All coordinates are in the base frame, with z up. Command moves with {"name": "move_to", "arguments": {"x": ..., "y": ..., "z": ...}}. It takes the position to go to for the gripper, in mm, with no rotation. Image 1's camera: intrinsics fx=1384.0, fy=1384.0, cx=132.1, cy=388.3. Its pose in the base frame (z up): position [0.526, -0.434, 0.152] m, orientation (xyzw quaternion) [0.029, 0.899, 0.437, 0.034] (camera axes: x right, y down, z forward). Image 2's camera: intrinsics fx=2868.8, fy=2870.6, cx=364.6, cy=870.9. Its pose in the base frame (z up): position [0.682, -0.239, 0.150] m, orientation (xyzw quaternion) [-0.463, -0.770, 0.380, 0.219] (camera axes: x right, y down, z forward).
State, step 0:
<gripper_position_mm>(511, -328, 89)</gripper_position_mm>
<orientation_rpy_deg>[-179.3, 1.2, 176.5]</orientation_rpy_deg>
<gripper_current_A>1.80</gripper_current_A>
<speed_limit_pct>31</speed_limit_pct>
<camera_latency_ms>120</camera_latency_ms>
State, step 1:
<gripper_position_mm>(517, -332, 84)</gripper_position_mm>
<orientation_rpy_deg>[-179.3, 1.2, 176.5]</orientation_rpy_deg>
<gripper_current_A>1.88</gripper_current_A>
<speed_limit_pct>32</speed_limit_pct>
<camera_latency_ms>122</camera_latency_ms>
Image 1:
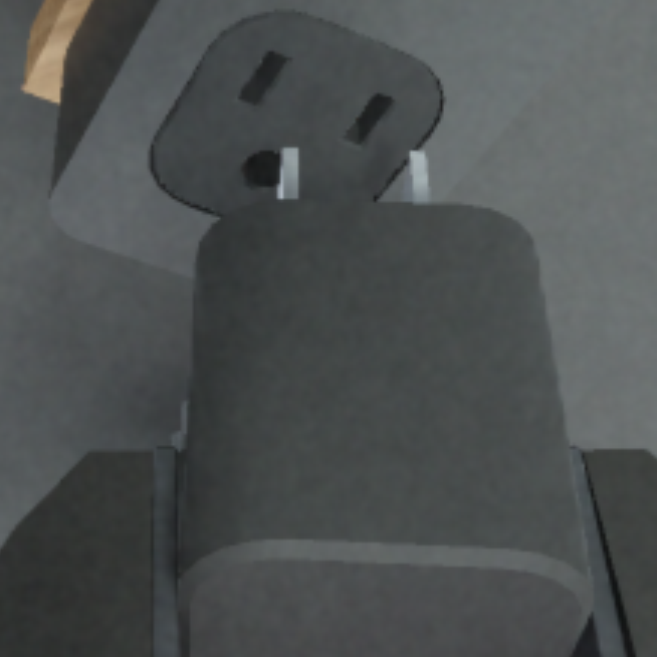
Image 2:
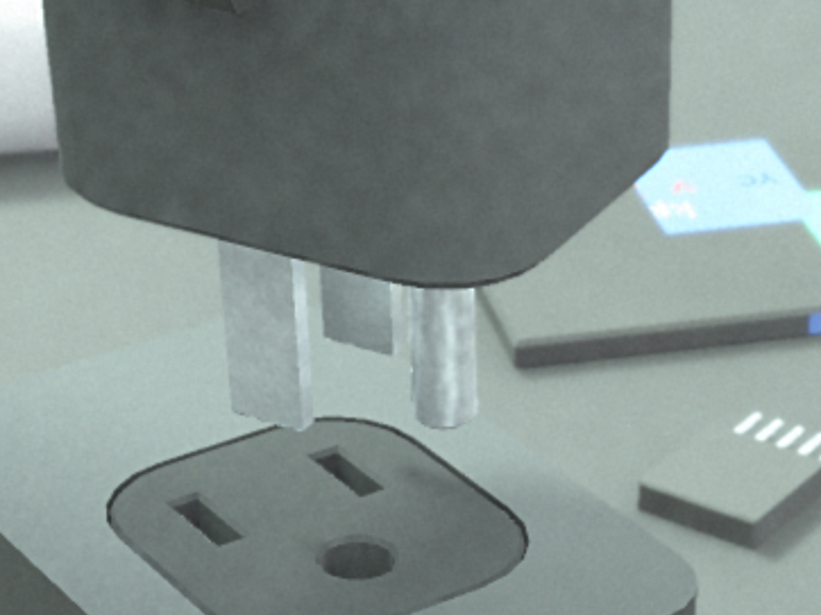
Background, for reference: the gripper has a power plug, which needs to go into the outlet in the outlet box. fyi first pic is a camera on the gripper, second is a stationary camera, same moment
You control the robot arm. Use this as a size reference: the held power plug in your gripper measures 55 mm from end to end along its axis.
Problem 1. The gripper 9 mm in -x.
{"name": "move_to", "arguments": {"x": 508, "y": -332, "z": 84}}

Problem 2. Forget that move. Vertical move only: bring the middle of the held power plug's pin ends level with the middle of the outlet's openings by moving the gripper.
{"name": "move_to", "arguments": {"x": 517, "y": -332, "z": 75}}
